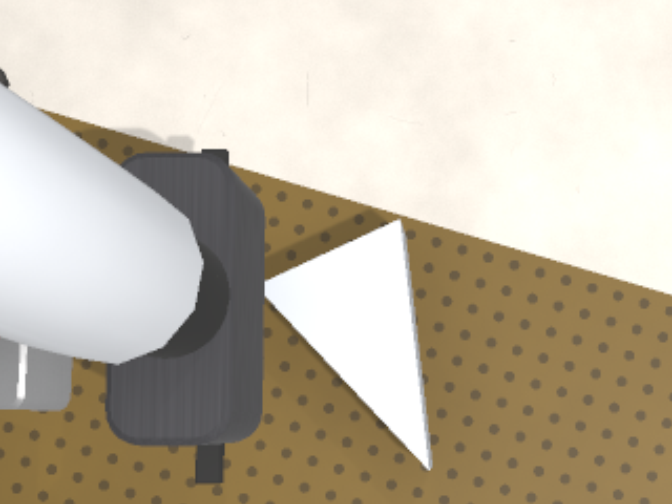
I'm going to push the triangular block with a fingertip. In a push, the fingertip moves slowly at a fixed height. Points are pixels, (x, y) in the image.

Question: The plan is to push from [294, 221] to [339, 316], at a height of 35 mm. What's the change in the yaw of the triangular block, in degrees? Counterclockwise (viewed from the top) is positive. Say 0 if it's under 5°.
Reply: 10
